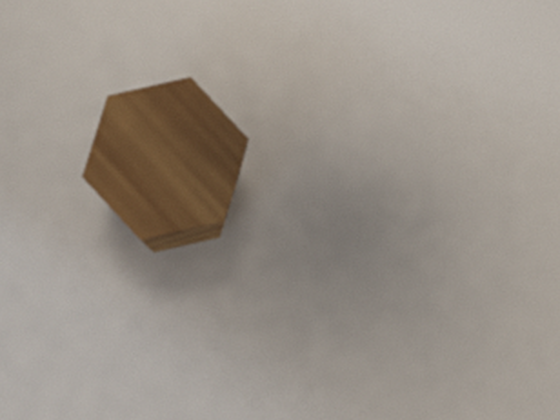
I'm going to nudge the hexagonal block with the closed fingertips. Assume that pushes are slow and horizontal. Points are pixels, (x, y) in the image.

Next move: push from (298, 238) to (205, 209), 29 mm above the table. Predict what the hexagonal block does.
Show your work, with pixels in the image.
In the image, it goes mostly left.
The center of mass is at (170, 174). Projected to the push's height, it's at (168, 169).
The push's line passes below the center of mass.
Pushing left, below the center of mass, turns it clockwise.
Answer: It slides, and turns clockwise by about 10° (seen from above).
